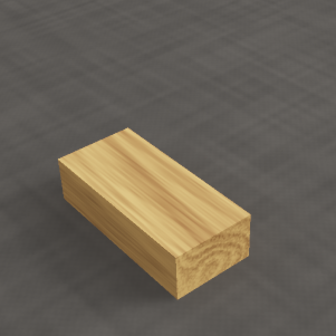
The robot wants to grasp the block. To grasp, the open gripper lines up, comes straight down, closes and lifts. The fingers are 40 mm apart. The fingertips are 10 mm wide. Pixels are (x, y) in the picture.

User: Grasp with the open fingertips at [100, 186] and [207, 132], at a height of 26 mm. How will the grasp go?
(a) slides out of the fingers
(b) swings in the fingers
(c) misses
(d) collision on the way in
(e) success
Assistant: c
